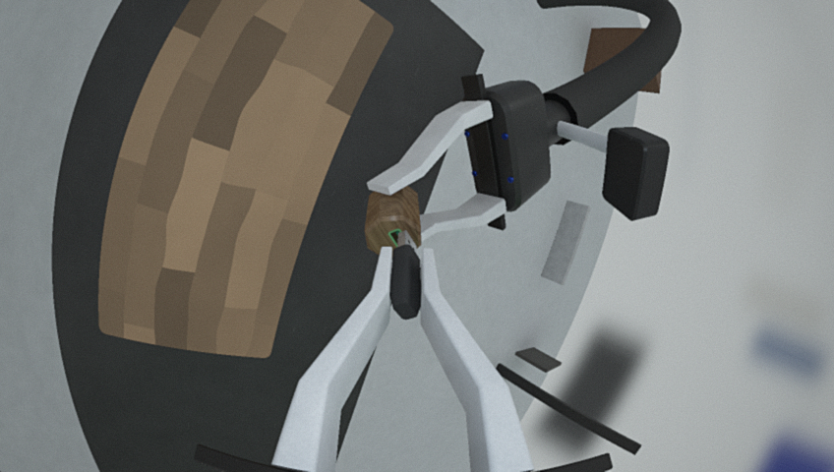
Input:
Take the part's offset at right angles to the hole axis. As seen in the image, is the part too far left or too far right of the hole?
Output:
Too far right
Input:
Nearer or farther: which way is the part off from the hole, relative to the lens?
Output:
Nearer
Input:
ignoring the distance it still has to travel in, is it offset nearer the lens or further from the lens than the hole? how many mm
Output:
nearer the lens, 2.6 mm
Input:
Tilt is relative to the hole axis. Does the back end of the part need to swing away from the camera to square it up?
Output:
Yes
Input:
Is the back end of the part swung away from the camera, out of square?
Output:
No
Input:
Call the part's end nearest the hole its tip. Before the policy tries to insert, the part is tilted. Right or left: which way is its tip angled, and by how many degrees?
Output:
Right, 3 degrees
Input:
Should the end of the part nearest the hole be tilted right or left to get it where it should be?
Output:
left
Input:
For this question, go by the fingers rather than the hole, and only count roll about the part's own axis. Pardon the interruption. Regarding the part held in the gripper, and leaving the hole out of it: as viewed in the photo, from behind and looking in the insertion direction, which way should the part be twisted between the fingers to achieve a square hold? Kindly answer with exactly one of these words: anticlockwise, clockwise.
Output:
clockwise
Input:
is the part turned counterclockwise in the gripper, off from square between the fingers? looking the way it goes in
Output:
yes
